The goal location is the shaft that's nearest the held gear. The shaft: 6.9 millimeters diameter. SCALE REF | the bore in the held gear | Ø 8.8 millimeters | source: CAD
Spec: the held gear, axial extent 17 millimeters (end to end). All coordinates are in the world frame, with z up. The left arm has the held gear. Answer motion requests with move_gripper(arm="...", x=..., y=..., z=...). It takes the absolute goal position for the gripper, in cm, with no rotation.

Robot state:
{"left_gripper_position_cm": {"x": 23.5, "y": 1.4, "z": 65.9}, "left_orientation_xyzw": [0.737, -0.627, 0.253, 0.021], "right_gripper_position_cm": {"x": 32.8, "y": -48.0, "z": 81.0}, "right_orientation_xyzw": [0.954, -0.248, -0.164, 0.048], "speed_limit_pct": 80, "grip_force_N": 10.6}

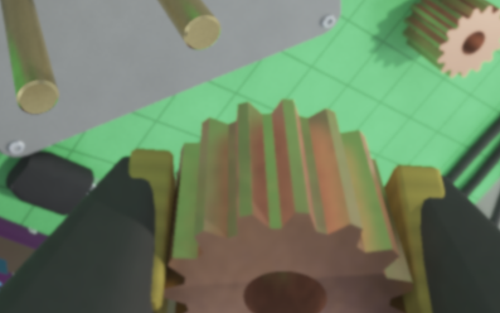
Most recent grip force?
10.6 N

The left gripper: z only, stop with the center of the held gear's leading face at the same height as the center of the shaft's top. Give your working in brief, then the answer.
Now at {"x": 23.5, "y": 1.4, "z": 65.9}
Move by {"x": 0.0, "y": 0.0, "z": -3.0}
x: 23.5 + 0.0 = 23.5
y: 1.4 + 0.0 = 1.4
z: 65.9 - 3.0 = 62.9
Final answer: move_gripper(arm="left", x=23.5, y=1.4, z=62.9)

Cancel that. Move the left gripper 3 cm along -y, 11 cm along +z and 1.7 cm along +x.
move_gripper(arm="left", x=25.2, y=-1.6, z=76.9)
